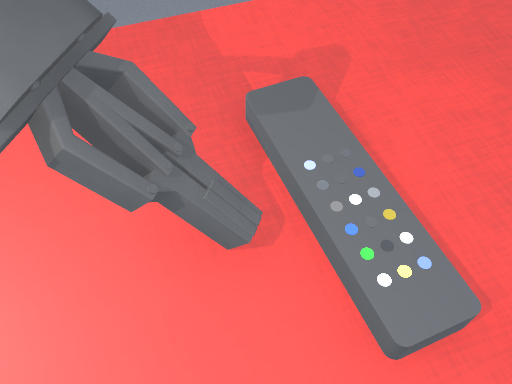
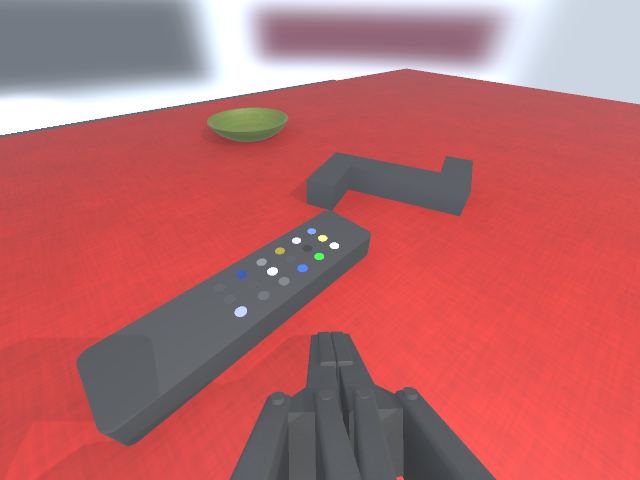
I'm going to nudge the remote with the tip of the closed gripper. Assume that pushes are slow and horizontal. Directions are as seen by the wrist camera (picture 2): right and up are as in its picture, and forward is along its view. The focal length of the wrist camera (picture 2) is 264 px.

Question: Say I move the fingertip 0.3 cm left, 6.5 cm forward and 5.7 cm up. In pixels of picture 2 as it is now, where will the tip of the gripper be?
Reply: [323, 246]

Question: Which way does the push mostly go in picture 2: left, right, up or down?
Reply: up

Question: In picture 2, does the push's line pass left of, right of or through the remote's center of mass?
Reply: Right of it

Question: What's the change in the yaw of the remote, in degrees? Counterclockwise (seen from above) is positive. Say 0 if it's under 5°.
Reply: 19
